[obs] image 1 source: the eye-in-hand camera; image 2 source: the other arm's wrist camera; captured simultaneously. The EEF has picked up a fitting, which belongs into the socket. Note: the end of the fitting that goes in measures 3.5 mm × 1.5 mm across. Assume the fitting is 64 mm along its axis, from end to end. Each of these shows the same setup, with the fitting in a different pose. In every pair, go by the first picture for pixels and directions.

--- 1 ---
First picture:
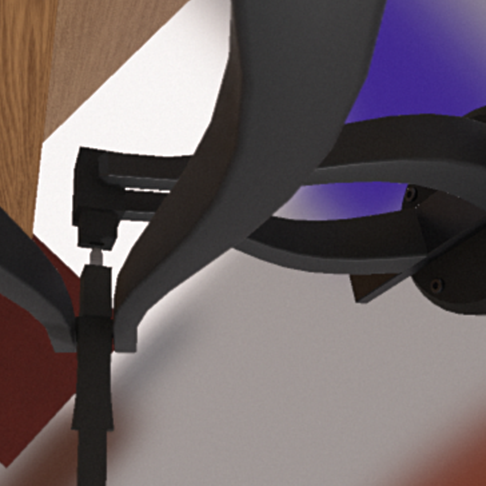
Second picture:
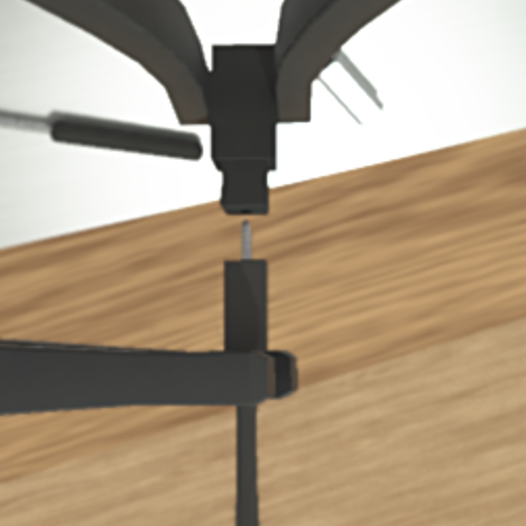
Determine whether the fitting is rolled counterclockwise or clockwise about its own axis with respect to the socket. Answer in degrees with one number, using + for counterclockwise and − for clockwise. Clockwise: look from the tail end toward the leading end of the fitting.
0
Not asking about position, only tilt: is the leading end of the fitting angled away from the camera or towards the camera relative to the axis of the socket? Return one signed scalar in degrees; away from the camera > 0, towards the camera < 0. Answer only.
0
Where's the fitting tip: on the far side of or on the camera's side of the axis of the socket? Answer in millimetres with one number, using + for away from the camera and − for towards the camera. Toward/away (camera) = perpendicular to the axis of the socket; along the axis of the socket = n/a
0.1
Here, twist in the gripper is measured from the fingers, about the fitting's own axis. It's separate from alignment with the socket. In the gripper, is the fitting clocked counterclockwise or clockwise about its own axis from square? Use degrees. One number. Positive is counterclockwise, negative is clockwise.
-14
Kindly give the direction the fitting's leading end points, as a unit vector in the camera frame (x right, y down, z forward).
[0.00, -0.94, 0.35]

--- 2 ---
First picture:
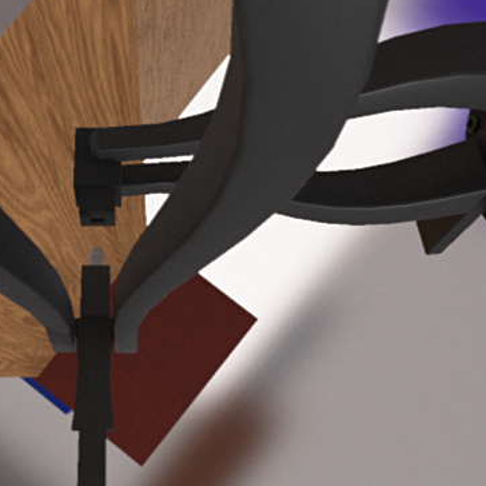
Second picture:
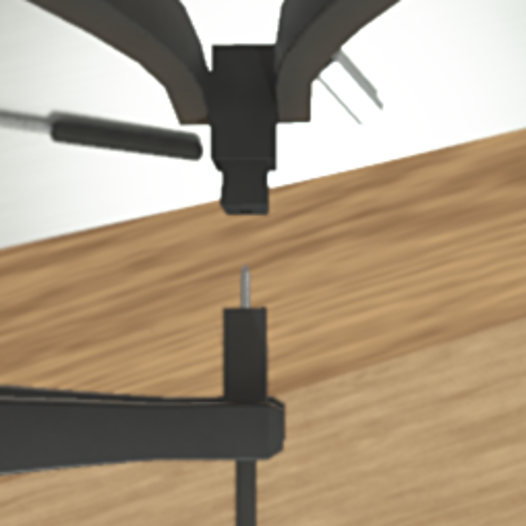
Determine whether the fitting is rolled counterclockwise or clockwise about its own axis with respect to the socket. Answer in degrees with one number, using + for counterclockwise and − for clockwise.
0
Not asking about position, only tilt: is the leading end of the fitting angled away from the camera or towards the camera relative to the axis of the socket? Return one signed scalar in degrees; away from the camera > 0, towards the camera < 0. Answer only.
0
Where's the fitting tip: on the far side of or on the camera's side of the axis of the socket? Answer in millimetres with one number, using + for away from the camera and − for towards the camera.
0.0
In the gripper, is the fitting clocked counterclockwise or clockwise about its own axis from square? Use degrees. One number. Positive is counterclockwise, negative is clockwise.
0
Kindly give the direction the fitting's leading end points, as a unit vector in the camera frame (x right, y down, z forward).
[0.00, -0.94, 0.35]

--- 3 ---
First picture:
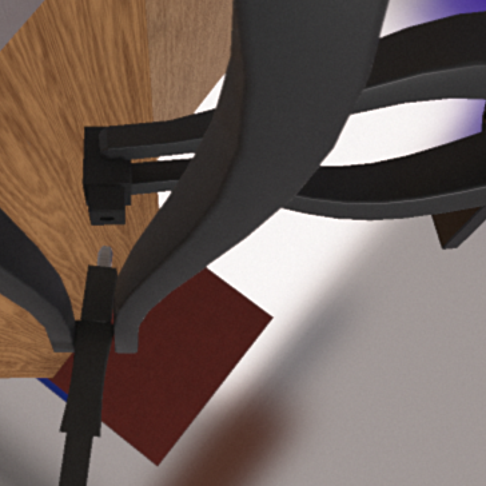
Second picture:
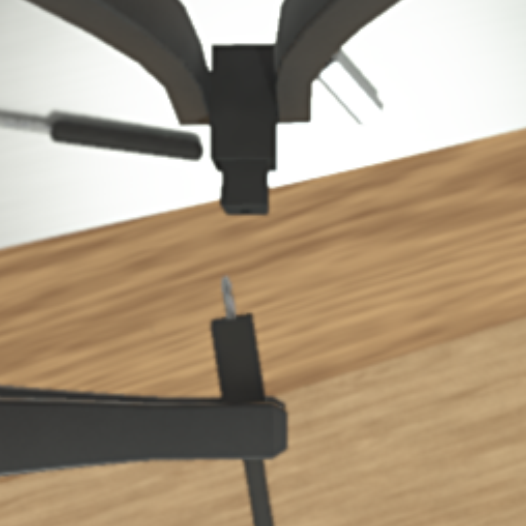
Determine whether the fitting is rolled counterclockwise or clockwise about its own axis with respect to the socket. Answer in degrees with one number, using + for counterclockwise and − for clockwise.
-2
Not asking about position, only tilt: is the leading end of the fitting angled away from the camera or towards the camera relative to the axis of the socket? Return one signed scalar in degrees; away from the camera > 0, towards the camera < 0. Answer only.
-9
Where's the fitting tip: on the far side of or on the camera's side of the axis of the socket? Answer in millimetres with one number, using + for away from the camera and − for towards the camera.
-3.0
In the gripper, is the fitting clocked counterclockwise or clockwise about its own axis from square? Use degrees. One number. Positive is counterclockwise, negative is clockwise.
1
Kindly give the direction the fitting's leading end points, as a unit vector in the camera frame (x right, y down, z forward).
[0.13, -0.97, 0.20]

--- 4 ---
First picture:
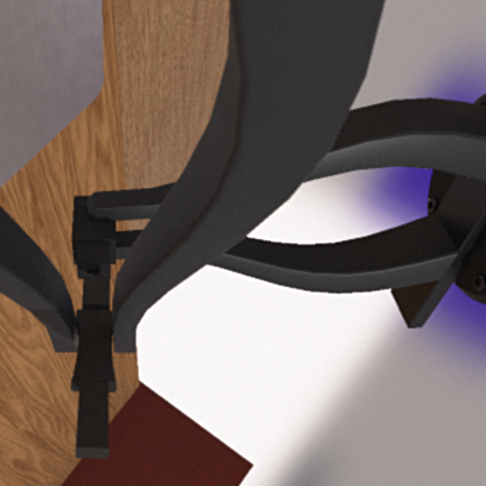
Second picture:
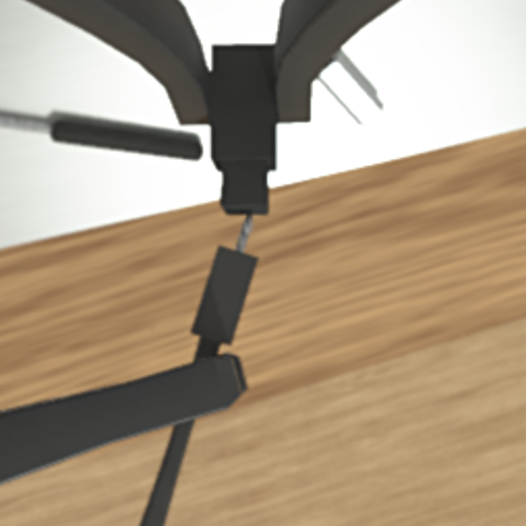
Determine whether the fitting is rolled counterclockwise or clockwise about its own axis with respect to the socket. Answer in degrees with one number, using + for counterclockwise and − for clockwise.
-4
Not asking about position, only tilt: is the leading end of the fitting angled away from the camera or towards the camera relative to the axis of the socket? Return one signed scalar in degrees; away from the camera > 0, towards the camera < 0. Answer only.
18
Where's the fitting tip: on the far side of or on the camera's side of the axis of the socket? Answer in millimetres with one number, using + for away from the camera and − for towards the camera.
0.8
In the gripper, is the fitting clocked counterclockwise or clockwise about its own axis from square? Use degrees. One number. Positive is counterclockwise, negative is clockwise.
-4
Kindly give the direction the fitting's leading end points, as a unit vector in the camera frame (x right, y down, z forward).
[-0.02, -0.60, 0.80]

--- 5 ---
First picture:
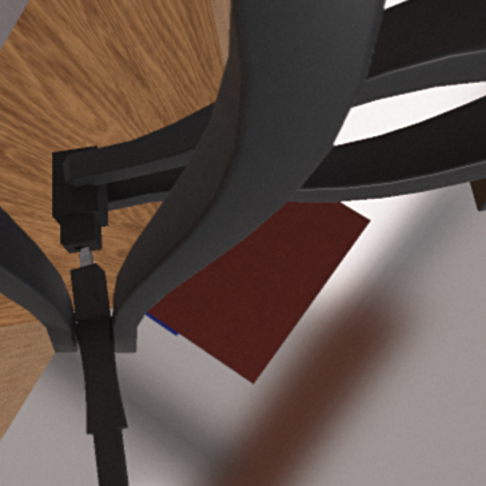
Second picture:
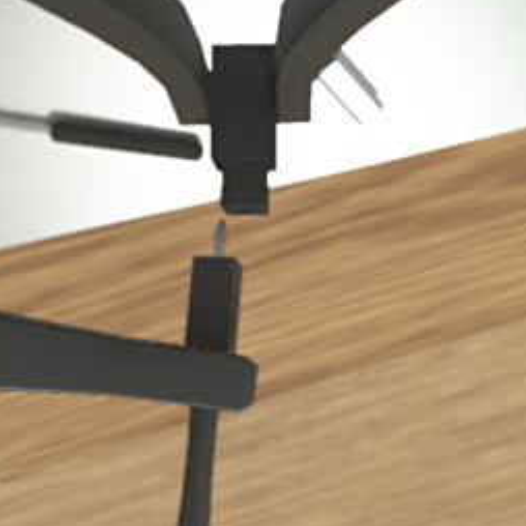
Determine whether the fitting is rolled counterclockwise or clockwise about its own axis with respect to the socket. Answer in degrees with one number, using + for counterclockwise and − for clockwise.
6
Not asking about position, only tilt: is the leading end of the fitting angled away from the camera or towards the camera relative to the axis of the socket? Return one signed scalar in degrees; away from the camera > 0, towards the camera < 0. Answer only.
6
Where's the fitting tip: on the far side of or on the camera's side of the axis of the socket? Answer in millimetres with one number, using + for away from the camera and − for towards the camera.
-3.8
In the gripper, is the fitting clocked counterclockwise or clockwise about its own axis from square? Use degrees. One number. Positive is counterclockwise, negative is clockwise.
19
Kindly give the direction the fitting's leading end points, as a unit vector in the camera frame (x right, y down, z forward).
[-0.13, -0.94, 0.30]
